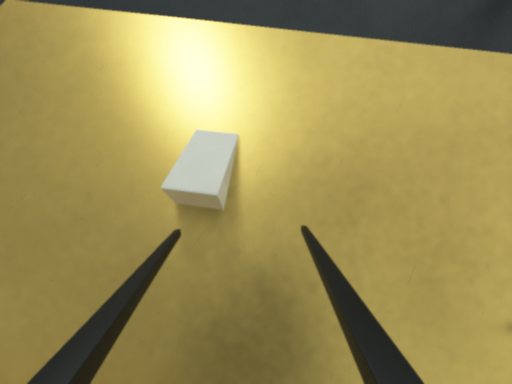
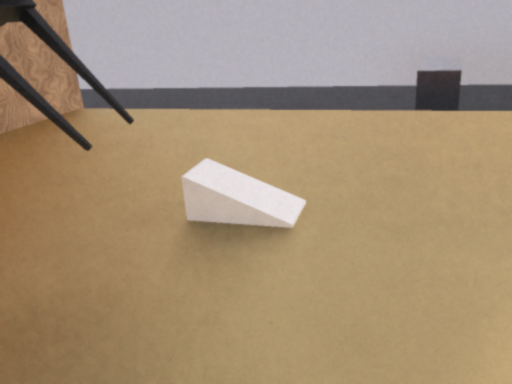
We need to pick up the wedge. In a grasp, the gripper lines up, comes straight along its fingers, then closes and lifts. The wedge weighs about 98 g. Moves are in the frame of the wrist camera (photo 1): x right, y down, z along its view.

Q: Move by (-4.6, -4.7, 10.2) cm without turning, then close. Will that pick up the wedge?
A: Yes
